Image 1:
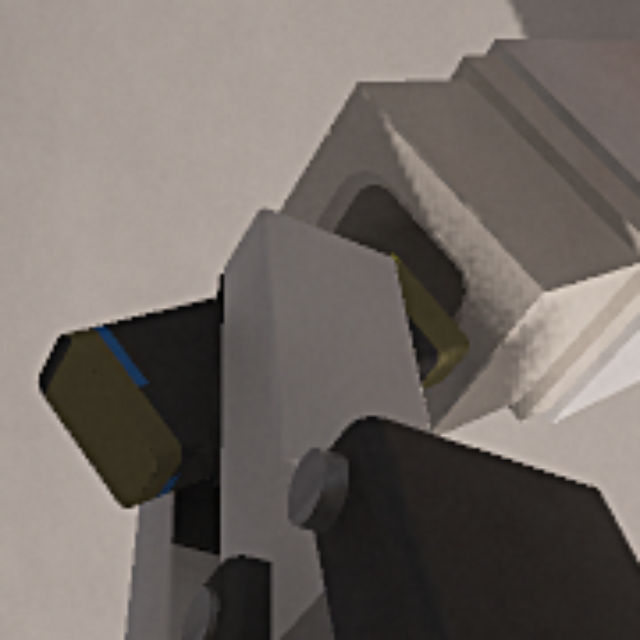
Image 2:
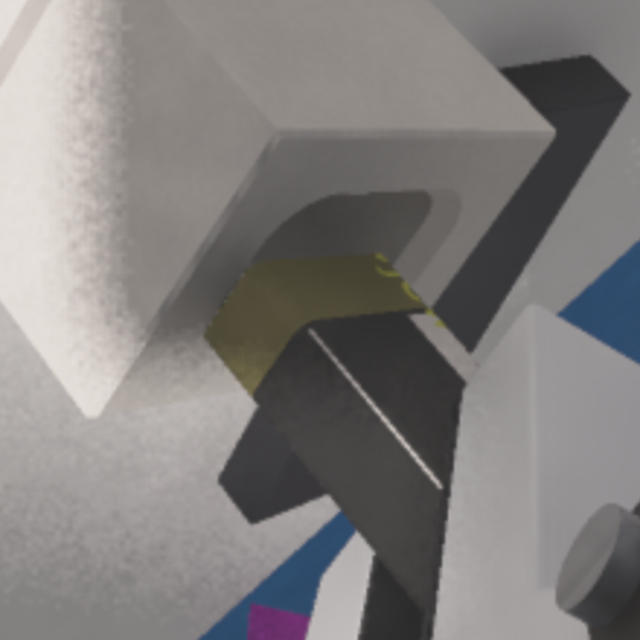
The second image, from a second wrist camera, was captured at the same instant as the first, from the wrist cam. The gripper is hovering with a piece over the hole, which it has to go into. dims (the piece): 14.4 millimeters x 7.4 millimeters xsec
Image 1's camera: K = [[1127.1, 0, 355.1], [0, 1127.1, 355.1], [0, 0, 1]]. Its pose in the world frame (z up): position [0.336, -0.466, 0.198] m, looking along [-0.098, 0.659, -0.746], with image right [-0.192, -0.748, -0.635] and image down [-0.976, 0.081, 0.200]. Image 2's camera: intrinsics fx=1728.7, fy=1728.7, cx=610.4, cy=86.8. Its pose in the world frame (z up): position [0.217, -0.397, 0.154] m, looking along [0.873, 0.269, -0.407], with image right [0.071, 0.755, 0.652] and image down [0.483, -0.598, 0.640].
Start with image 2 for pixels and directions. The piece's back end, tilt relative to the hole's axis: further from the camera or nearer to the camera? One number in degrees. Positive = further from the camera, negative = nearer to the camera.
-1

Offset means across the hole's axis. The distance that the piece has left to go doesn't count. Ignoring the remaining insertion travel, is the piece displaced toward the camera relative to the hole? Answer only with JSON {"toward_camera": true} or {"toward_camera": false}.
{"toward_camera": true}

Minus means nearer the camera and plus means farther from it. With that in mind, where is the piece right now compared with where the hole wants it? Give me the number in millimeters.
-6.3 mm
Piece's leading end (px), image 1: (414, 318)
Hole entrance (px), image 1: (387, 266)
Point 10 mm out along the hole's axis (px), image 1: (330, 280)
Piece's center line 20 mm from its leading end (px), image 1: (292, 358)
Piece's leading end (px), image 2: (297, 295)
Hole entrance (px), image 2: (343, 266)
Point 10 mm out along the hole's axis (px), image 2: (426, 362)
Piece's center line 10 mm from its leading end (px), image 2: (382, 397)
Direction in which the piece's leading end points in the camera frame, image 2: [-0.65, -0.63, 0.42]
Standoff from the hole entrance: 2.5 mm
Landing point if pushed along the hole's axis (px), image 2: (276, 271)
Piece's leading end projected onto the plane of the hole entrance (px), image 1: (427, 314)
